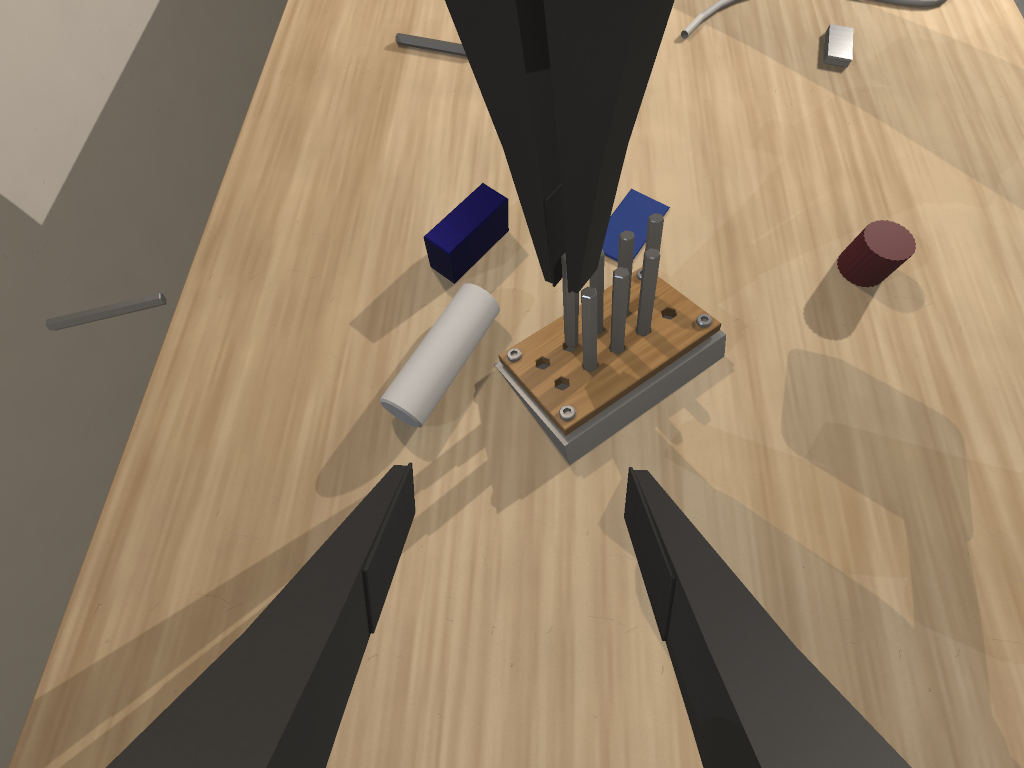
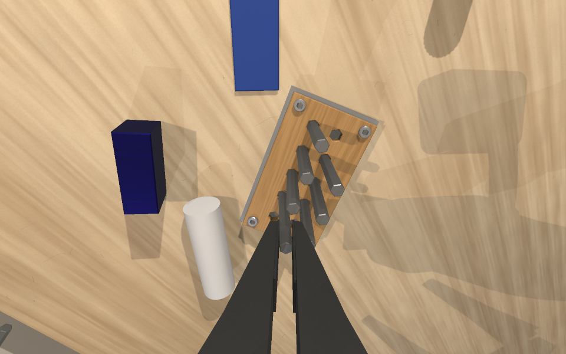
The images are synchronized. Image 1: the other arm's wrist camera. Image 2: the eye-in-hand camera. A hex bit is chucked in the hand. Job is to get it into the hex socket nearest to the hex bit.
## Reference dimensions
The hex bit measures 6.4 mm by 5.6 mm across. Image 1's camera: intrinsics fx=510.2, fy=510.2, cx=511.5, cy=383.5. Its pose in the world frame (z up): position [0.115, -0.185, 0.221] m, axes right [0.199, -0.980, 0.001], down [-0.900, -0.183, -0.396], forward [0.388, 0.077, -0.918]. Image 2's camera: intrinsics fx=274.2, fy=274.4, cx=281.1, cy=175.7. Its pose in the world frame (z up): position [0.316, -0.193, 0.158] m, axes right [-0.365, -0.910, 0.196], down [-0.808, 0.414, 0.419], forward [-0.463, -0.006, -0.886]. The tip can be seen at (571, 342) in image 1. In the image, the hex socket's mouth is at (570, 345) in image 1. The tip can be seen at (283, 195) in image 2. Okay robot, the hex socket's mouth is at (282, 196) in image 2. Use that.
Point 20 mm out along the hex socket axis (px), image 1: (568, 316)
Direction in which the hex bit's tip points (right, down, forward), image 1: [0.11, 0.53, 0.84]
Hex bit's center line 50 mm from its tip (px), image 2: (285, 243)
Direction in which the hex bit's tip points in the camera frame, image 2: [-0.02, -0.36, 0.93]
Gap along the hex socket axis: 1.5 mm
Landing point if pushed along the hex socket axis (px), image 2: (283, 194)
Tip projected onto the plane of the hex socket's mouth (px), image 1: (571, 344)
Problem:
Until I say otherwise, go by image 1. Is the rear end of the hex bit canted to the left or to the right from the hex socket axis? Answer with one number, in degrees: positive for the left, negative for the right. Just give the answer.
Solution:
-1
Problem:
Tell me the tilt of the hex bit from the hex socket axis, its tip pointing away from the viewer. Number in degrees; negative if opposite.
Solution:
+2
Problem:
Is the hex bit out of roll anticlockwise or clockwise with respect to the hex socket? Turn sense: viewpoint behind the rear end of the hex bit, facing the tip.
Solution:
Anticlockwise
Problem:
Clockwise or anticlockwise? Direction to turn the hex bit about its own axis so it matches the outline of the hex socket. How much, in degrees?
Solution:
Clockwise, 21°
